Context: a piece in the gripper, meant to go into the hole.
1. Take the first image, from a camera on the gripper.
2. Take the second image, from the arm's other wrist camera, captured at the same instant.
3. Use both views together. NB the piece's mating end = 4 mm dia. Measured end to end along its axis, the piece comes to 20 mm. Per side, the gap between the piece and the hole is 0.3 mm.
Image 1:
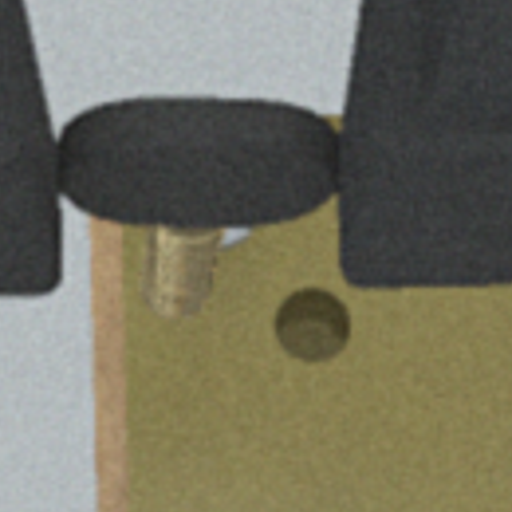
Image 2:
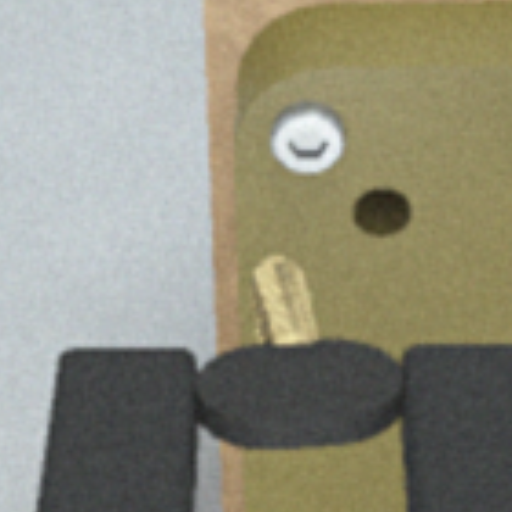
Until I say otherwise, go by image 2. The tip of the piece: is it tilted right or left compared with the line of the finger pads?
Left
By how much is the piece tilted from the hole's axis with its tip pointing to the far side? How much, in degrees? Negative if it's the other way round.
7
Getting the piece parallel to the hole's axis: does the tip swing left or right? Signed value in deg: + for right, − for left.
6
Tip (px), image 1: [174, 288]
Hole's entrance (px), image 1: [312, 325]
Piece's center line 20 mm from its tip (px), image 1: [208, 121]
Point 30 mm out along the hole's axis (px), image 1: [340, 162]
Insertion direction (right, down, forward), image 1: [-0.04, 0.10, 0.99]
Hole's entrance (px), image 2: [382, 212]
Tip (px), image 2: [276, 280]
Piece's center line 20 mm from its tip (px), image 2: [307, 434]
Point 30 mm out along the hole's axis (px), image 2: [401, 484]
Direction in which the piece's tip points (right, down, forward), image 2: [-0.11, -0.40, 0.91]
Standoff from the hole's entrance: 8.5 mm
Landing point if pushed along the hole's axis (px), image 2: [277, 212]
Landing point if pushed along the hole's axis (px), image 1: [177, 326]
